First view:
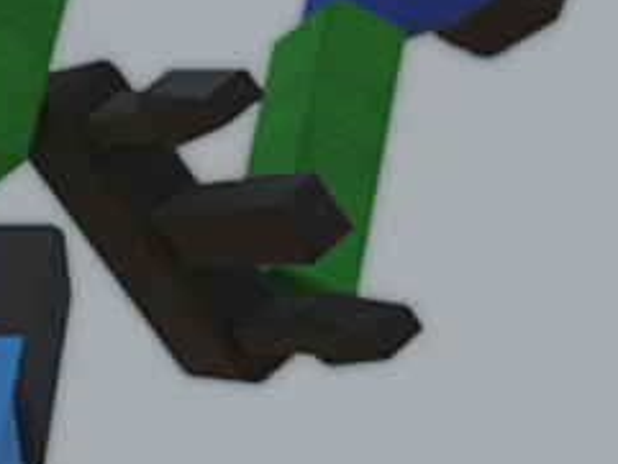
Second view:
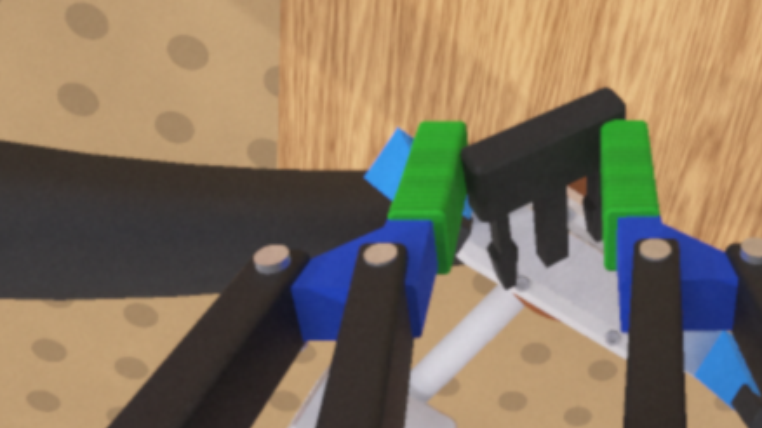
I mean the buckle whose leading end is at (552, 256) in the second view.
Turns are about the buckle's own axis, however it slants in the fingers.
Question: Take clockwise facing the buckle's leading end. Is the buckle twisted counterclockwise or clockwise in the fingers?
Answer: clockwise

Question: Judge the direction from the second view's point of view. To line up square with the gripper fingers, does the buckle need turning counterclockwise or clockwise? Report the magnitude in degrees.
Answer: clockwise, 32°

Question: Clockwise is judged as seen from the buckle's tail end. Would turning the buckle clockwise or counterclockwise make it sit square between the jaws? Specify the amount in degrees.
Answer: clockwise, 32°
